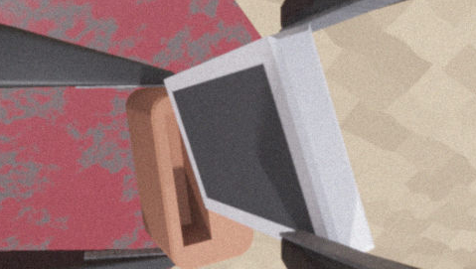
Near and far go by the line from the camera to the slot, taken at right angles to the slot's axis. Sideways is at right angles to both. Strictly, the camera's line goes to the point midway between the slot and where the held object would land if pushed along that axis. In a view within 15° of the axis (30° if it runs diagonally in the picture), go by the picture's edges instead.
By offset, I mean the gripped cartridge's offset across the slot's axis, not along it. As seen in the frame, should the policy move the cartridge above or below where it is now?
Below

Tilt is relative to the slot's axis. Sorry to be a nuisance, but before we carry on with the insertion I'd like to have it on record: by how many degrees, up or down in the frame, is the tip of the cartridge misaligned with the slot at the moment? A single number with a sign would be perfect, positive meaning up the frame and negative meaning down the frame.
-5°

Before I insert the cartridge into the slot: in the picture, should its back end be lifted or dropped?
Dropped

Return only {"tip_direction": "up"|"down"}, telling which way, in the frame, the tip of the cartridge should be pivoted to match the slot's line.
{"tip_direction": "up"}

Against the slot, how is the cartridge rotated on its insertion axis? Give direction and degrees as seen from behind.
Anticlockwise 9°

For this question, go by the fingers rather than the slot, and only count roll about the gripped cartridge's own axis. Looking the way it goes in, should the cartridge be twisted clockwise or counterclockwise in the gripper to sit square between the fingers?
It should be twisted clockwise in the gripper.

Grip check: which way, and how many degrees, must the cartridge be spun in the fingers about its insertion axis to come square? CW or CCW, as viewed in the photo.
CW 19°

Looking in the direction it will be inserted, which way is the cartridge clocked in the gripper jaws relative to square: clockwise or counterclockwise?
Counterclockwise

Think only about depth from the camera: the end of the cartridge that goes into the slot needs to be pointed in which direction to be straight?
Toward the camera

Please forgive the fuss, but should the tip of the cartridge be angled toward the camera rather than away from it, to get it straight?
Yes

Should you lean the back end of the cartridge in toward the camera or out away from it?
away
